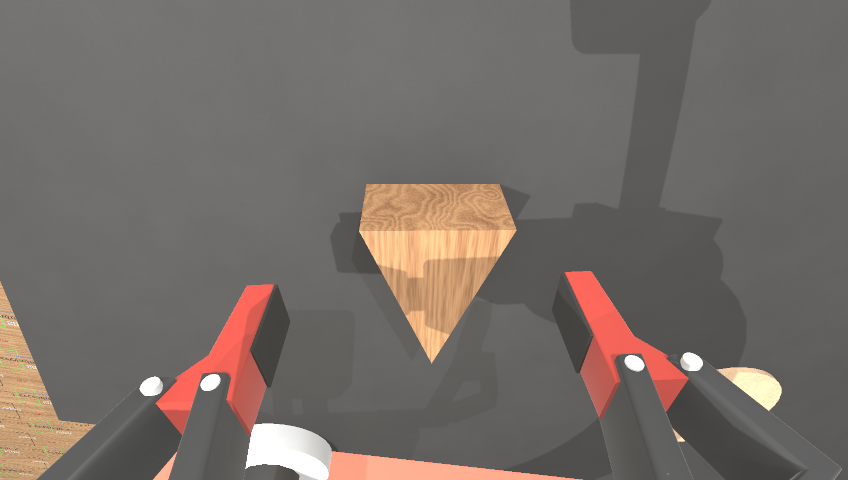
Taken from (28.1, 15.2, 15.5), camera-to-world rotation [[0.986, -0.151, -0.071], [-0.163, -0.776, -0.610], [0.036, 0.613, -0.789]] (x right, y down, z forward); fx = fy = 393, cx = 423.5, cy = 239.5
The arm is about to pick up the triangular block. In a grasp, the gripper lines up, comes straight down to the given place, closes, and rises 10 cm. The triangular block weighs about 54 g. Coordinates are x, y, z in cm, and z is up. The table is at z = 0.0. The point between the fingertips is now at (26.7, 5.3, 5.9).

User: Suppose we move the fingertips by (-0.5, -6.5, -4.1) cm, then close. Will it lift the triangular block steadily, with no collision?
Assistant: Yes

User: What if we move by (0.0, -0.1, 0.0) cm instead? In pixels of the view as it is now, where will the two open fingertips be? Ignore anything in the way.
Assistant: (286, 306) and (555, 294)

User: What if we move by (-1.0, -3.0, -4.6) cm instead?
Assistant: (311, 277) and (504, 269)

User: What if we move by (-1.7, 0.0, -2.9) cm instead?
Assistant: (261, 257) and (492, 247)

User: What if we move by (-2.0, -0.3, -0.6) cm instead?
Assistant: (238, 304) and (495, 293)
